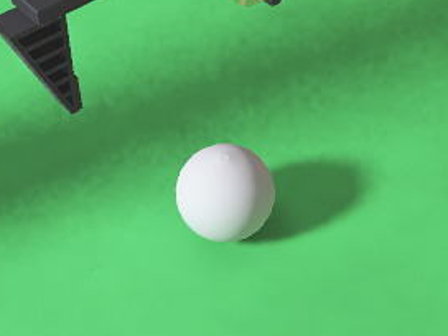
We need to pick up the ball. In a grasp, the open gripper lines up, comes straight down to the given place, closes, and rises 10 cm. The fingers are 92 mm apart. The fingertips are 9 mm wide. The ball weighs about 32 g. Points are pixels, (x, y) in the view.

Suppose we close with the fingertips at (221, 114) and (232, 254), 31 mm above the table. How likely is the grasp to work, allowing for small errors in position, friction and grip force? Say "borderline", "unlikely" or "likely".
borderline
